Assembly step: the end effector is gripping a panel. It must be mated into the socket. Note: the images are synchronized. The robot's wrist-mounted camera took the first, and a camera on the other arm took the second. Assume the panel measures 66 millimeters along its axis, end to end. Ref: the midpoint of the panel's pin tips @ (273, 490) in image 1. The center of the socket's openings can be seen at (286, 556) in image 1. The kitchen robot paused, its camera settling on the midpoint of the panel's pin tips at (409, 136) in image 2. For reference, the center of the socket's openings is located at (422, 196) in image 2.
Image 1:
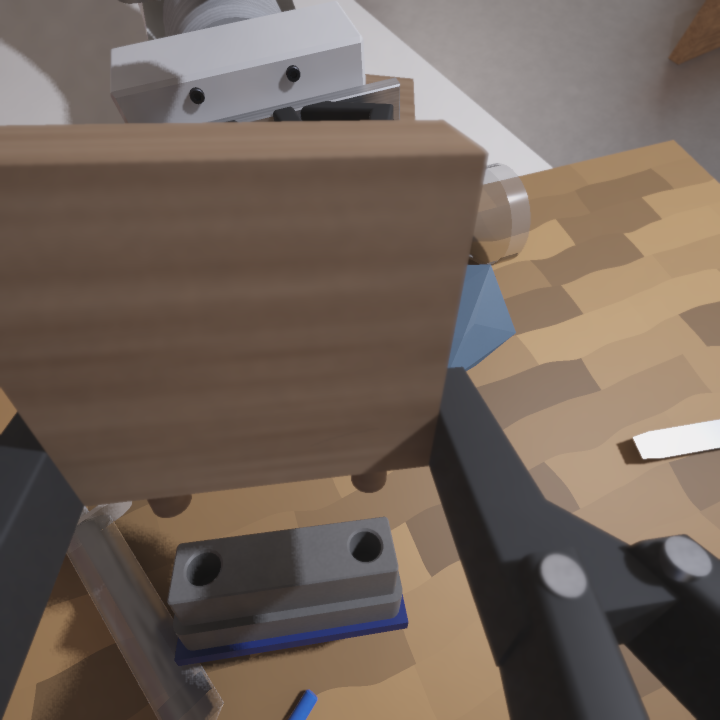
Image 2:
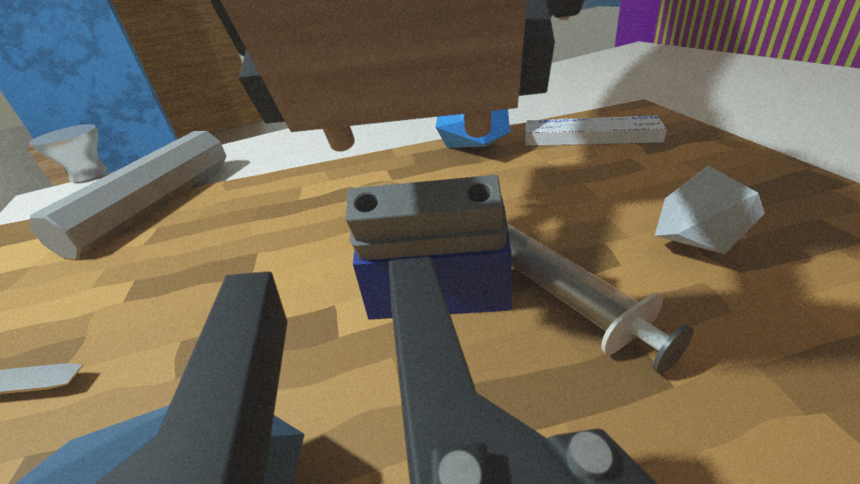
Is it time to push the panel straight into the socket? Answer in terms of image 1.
Yes. It's lined up and straight, so guide it straight in.
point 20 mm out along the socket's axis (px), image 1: (277, 512)
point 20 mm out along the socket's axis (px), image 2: (413, 156)
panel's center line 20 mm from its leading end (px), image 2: (397, 77)
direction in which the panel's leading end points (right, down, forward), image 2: [0.11, 0.52, 0.84]
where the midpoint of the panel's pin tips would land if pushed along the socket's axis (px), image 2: (422, 196)
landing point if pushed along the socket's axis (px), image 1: (286, 556)
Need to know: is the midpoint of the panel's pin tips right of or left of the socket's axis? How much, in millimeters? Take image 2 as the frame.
0 mm
